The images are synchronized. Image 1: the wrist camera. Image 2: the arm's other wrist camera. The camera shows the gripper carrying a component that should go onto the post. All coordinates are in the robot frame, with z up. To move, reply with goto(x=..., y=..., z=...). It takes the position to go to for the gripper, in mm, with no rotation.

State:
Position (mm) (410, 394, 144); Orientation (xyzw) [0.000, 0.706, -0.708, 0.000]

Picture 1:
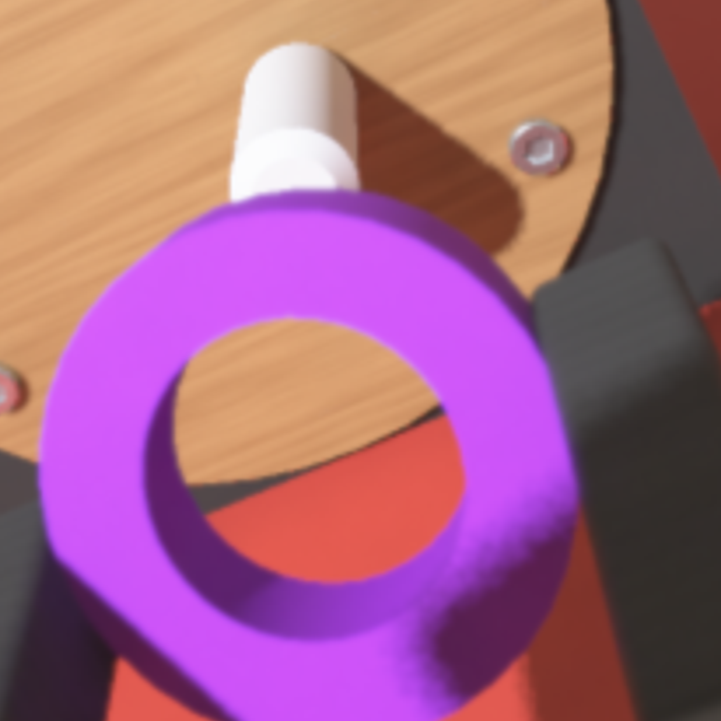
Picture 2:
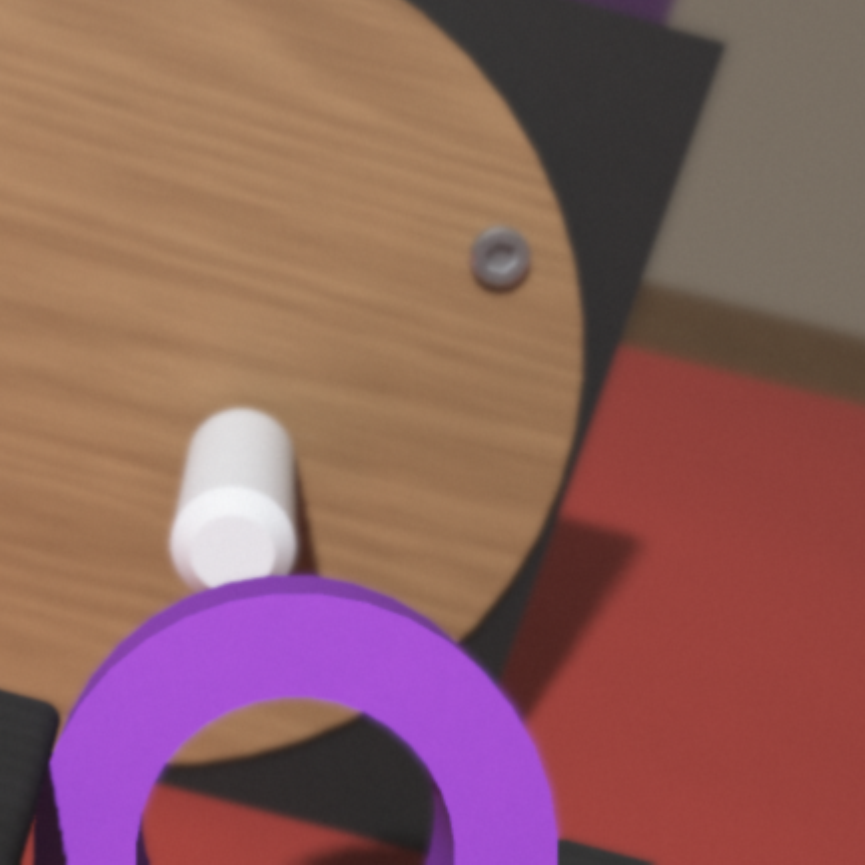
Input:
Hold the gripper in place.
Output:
goto(x=410, y=394, z=144)
